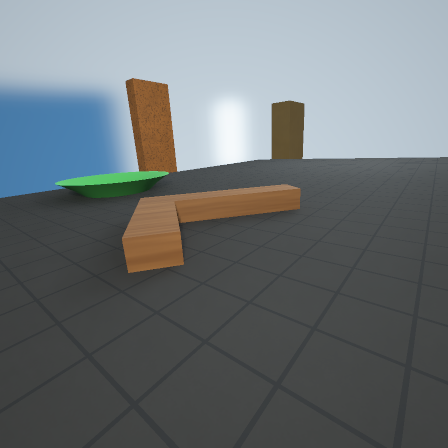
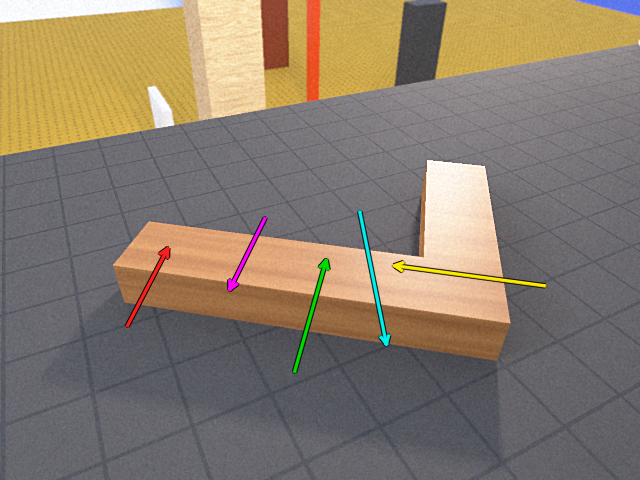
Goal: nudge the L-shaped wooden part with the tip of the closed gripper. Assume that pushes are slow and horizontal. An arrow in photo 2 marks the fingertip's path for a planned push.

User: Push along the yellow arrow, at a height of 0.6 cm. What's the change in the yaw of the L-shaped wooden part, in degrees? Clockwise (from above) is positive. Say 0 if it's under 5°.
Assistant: 0
